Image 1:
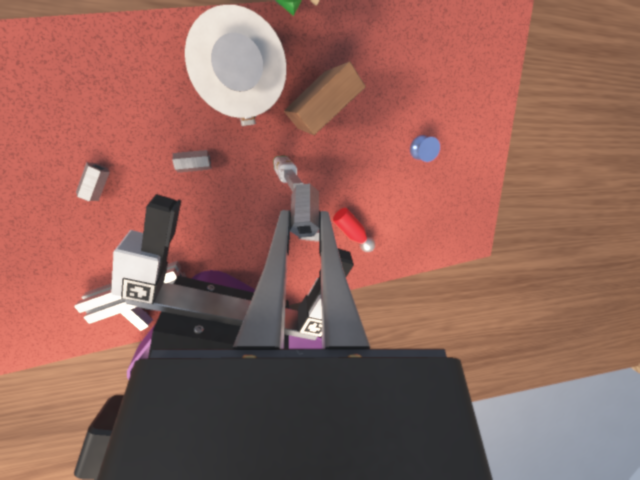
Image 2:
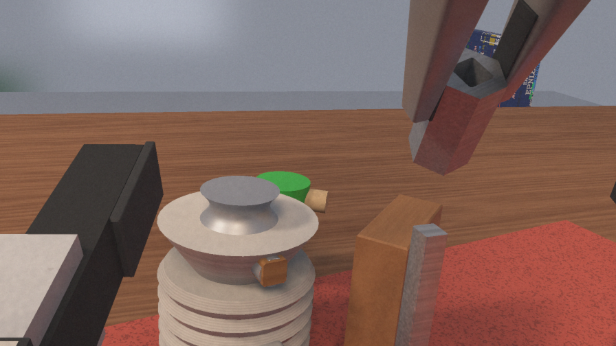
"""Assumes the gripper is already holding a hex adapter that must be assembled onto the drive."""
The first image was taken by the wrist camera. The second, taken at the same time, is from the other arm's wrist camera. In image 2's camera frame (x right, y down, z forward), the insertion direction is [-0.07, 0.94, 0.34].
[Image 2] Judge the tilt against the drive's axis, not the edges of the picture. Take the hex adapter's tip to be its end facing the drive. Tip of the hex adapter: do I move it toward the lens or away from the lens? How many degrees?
Toward the lens, 32°

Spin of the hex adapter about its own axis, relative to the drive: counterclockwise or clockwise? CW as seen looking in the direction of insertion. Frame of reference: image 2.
Counterclockwise

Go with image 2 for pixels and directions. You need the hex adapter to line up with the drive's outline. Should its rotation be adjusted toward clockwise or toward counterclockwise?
It should be adjusted toward clockwise.

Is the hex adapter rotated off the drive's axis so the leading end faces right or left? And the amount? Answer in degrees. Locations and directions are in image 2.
Left, 10°

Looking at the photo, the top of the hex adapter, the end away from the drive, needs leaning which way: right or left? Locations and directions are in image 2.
left

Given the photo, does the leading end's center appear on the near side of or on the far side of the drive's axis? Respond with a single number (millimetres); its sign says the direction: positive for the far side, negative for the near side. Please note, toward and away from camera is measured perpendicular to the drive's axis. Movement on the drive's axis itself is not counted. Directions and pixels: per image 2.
2
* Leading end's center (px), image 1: (305, 192)
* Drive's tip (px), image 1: (298, 188)
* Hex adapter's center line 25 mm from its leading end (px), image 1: (304, 229)
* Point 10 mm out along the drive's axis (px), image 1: (301, 192)
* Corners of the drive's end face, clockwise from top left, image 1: (293, 183), (303, 183), (303, 193), (293, 193)
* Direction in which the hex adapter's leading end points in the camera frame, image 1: [-0.02, -0.83, 0.56]
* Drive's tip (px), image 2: (430, 230)
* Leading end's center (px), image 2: (437, 151)
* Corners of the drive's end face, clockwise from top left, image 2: (412, 225), (433, 223), (448, 234), (426, 237)
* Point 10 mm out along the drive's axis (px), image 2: (436, 192)
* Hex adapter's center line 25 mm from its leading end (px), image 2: (471, 73)
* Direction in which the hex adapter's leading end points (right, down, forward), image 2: [-0.09, 0.60, 0.80]
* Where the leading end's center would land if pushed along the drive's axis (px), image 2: (425, 225)
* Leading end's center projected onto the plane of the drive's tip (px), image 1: (299, 183)

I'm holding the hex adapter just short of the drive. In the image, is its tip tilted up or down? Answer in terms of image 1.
Up

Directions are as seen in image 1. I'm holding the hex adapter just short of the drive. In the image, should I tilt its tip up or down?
Down
